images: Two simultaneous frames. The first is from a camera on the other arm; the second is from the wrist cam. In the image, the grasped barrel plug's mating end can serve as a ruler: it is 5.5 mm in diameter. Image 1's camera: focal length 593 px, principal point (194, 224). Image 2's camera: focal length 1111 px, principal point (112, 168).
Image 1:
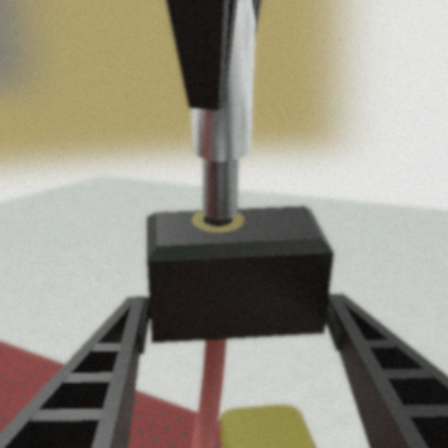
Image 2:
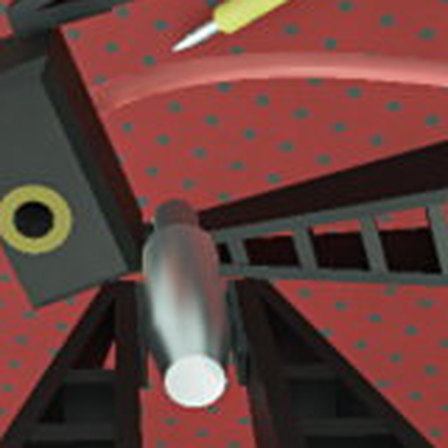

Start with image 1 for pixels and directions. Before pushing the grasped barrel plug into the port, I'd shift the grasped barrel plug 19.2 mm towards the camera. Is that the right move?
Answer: Not yet. That move goes the wrong way. Move the grasped barrel plug 19.2 mm away from the camera. Then guide it straight in.
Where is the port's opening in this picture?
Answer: (217, 219)
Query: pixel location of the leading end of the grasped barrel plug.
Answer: (220, 216)
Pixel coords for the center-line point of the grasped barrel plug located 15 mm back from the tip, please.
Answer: (221, 123)
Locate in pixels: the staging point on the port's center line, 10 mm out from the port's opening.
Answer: (218, 172)
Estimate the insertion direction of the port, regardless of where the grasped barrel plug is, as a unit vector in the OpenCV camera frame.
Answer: [0.01, 0.88, 0.48]
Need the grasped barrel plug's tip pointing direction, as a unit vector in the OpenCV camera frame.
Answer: [0.01, 0.88, 0.48]
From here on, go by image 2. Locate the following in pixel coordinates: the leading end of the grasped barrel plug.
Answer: (175, 216)
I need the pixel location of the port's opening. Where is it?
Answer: (33, 219)
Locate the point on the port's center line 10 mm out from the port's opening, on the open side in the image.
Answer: (28, 253)
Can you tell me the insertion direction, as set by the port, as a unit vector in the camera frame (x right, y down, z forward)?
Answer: [0.00, -0.39, 0.92]
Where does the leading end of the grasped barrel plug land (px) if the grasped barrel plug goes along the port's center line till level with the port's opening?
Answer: (170, 181)
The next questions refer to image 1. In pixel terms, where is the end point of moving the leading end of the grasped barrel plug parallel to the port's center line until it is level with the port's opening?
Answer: (219, 275)
